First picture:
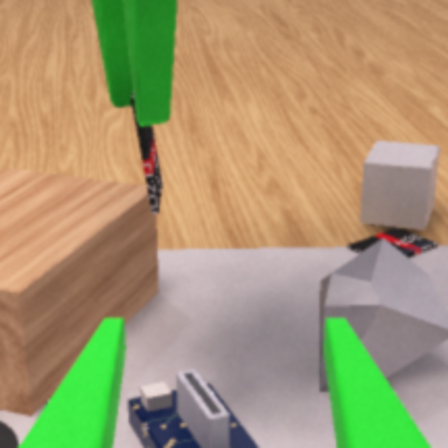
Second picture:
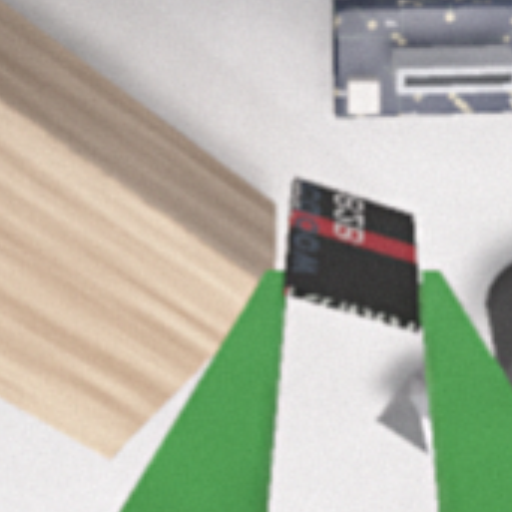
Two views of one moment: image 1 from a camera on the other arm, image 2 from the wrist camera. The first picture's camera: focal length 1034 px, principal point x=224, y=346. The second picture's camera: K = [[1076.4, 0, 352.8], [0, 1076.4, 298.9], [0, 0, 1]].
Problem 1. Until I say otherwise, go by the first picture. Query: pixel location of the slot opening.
x=201, y=392
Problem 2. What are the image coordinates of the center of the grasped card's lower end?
x=157, y=198
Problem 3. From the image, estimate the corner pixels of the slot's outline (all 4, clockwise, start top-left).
x=183, y=373, x=191, y=371, x=222, y=412, x=213, y=414
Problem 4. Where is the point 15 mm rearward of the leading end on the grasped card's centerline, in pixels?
x=148, y=147
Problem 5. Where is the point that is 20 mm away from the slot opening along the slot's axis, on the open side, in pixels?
x=201, y=330
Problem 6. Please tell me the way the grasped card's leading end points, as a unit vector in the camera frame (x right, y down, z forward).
[0.14, 0.88, 0.46]
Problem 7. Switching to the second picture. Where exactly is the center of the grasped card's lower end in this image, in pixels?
x=353, y=198
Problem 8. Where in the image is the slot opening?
x=459, y=80
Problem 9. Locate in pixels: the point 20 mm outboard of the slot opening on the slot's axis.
x=472, y=116
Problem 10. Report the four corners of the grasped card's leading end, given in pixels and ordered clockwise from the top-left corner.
x=294, y=175, x=414, y=213, x=410, y=221, x=290, y=183
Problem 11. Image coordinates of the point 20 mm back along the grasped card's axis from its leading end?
x=353, y=265
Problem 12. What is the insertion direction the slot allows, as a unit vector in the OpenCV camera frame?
[-0.06, -0.54, 0.84]
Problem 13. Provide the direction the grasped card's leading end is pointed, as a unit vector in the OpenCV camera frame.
[0.00, -0.65, 0.76]
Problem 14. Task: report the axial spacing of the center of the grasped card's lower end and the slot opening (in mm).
49.7
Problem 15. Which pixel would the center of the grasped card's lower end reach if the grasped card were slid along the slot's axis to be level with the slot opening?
x=341, y=96
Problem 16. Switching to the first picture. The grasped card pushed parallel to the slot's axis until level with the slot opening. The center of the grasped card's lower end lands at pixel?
x=162, y=353
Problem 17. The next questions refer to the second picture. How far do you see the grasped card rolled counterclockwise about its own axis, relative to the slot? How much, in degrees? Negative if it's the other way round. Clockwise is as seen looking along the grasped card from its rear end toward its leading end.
-21
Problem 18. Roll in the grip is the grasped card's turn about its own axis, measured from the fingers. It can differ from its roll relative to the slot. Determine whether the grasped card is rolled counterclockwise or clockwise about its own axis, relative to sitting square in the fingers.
clockwise
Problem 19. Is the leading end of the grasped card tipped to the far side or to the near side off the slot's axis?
near side
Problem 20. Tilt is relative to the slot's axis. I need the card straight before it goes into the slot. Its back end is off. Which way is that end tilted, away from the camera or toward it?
Away from the camera.
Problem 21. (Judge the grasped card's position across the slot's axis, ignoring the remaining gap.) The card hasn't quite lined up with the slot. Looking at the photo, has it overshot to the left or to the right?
It has overshot to the left.
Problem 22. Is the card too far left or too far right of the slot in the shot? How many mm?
Left, 26.5 mm
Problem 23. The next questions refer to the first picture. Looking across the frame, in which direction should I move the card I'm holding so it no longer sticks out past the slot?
To the right.
